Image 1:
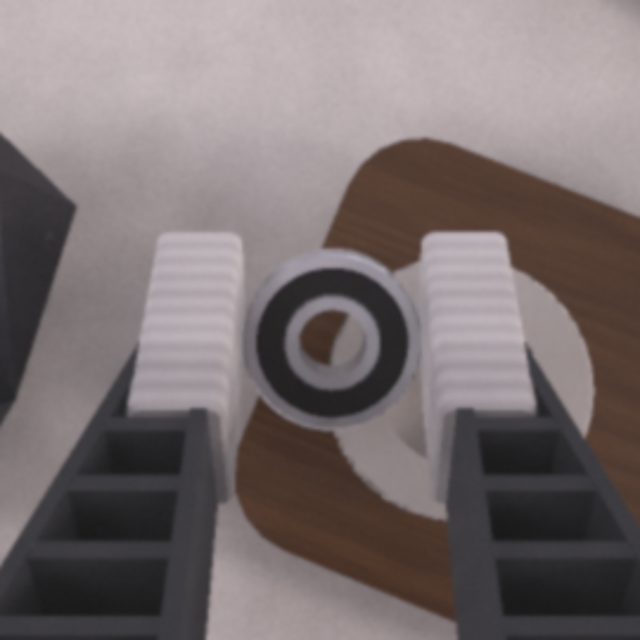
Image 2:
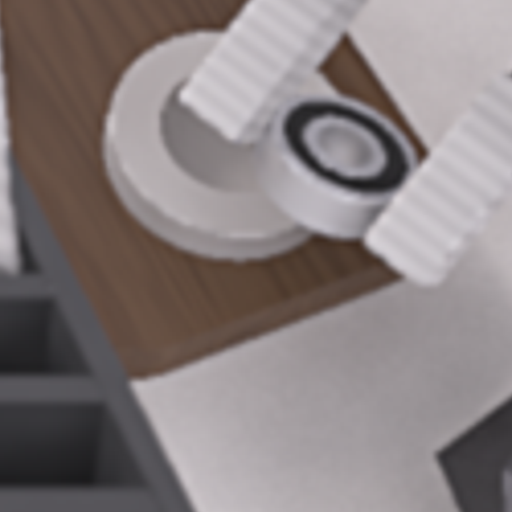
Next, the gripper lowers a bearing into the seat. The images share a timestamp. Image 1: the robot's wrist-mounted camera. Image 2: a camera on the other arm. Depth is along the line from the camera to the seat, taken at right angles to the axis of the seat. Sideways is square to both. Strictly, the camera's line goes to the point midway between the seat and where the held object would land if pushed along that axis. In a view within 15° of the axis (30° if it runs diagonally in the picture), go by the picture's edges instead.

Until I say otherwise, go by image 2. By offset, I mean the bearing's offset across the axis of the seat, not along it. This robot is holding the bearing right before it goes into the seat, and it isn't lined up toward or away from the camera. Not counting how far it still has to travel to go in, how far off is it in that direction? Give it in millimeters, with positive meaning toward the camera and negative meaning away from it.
+10.1 mm
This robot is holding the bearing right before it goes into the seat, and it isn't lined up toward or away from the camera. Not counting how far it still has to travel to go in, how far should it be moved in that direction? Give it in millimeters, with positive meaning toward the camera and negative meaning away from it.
-10.1 mm
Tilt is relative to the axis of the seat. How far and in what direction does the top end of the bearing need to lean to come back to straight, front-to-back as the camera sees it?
18° toward the camera
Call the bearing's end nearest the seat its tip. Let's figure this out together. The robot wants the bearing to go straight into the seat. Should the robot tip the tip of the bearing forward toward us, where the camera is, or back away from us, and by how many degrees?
Back away from us, 18 degrees.
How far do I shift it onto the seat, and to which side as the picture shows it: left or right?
14.3 mm to the left
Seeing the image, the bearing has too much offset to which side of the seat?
The right
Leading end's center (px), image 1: (331, 333)
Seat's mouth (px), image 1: (460, 385)
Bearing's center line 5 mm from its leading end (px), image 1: (332, 341)
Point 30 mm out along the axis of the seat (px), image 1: (493, 354)
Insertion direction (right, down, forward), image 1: [0.00, 0.16, 0.99]
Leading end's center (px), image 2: (325, 180)
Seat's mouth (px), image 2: (232, 130)
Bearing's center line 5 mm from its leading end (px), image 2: (340, 154)
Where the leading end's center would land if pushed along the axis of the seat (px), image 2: (304, 224)
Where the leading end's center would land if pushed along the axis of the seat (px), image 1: (331, 348)
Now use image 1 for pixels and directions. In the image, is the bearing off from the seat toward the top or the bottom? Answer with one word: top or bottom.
top
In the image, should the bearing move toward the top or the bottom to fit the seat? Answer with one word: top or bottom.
bottom
